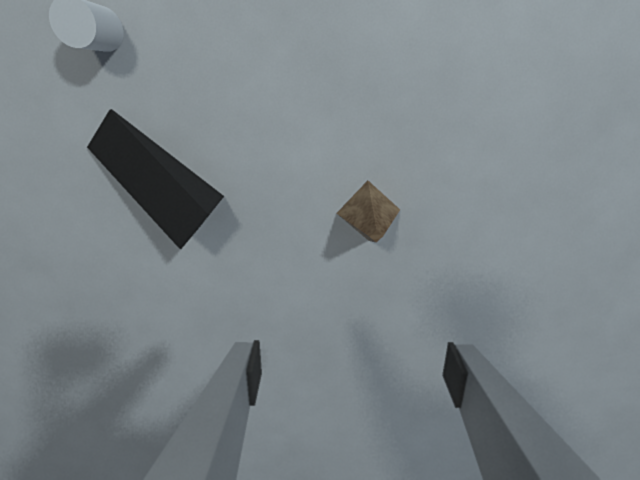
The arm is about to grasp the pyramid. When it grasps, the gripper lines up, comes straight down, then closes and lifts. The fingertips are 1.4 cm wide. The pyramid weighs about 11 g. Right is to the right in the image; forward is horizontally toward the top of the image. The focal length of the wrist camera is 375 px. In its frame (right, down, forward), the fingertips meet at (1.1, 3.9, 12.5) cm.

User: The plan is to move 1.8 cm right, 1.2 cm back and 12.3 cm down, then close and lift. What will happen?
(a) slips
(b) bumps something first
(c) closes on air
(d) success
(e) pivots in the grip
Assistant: a
